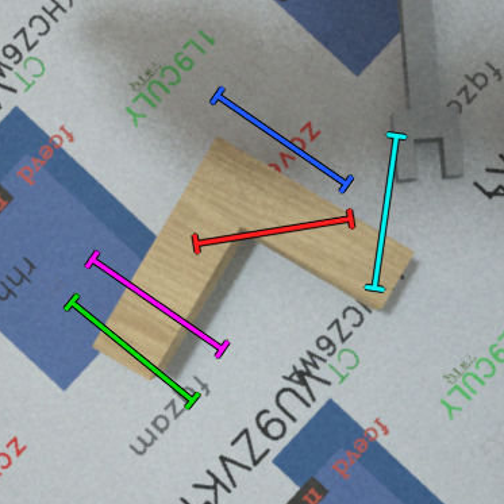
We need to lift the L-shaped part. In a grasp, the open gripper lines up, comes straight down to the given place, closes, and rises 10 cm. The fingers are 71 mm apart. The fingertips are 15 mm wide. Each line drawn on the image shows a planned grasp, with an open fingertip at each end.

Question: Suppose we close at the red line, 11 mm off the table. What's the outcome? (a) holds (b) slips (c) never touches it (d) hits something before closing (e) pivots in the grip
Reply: d
